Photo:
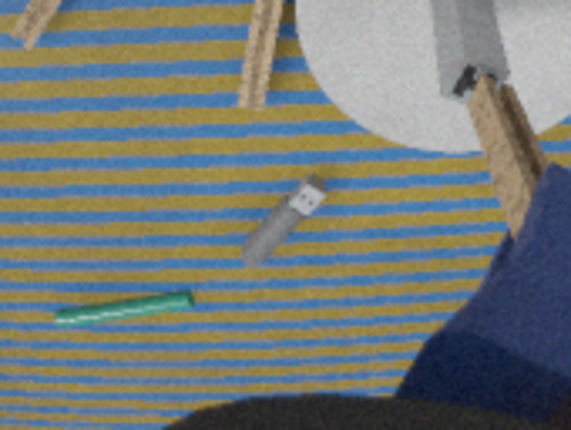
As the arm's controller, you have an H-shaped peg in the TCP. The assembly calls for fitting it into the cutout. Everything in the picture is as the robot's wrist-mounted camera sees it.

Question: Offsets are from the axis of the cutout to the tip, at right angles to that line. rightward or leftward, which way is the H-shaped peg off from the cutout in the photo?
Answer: rightward

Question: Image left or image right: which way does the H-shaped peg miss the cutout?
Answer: Image right

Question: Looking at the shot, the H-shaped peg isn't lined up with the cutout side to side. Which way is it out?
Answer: Right

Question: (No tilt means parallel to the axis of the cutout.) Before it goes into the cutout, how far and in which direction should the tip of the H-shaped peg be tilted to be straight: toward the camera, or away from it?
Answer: 7.1° toward the camera

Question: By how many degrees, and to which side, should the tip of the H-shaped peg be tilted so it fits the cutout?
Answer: 4.6° to the right

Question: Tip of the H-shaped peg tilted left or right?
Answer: Left

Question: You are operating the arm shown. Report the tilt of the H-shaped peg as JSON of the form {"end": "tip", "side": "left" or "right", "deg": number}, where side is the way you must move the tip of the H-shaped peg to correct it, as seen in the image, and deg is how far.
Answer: {"end": "tip", "side": "right", "deg": 4.6}
